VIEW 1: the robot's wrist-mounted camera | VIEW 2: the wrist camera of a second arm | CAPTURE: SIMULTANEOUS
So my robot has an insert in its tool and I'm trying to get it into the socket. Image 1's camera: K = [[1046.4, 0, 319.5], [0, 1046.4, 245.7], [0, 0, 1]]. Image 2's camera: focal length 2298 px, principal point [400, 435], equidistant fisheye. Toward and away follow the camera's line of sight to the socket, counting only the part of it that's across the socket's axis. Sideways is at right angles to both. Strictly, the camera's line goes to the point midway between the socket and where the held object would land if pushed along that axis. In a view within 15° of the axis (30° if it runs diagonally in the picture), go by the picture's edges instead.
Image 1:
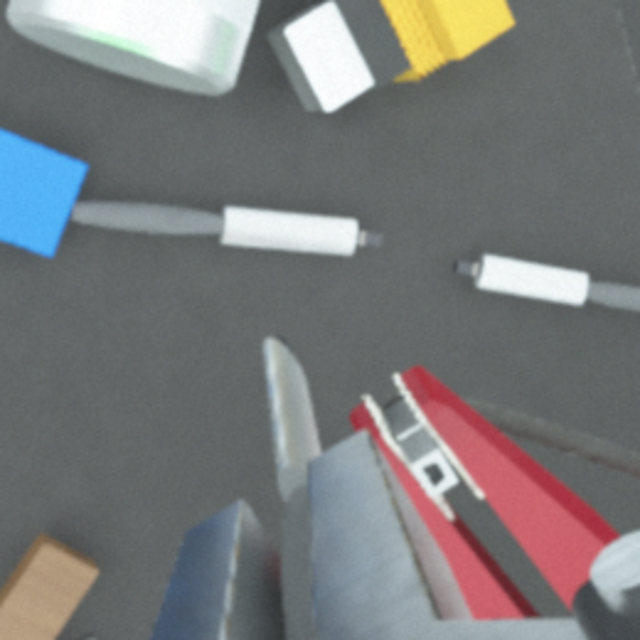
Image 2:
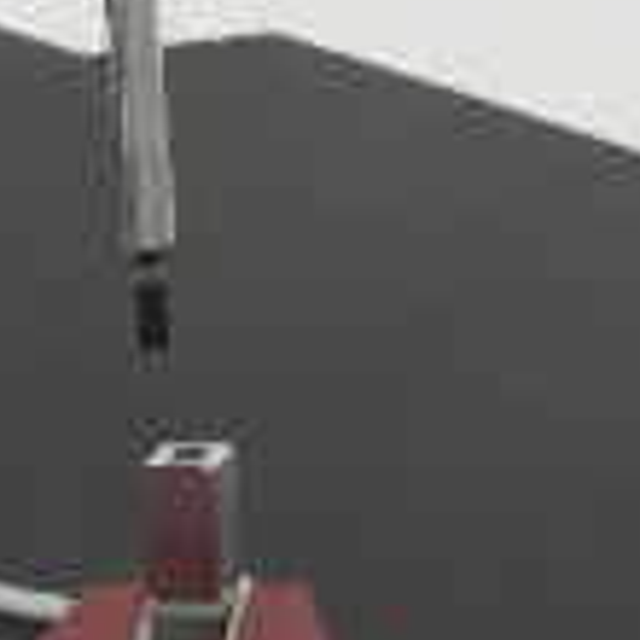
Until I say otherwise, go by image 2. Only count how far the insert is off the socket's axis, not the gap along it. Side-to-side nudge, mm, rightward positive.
2.3 mm

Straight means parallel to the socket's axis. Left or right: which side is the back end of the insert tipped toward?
Left

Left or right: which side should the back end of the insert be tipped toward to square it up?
Right

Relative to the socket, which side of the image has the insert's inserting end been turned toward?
Right

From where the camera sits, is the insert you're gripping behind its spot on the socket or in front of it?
Behind

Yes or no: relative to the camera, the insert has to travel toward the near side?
Yes
